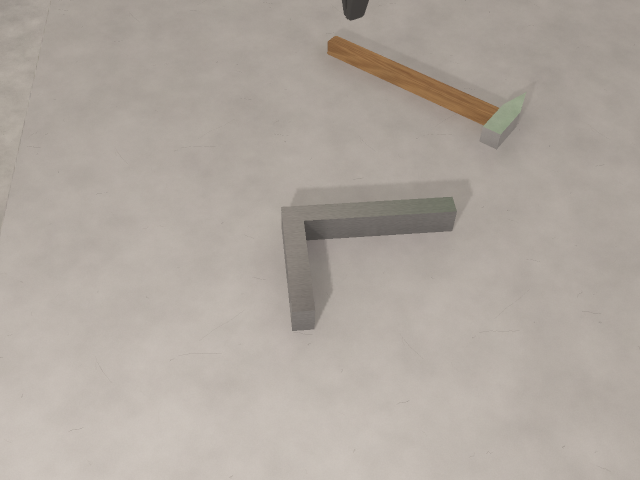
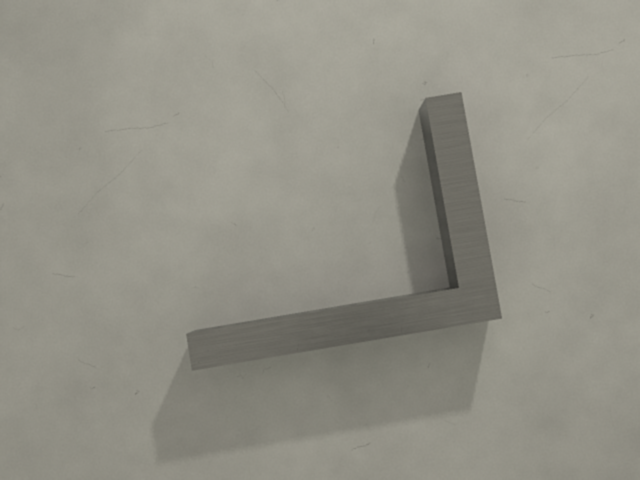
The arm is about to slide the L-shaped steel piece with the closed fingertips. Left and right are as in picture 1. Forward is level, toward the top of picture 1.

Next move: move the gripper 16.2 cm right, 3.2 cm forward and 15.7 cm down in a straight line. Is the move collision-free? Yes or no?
Yes
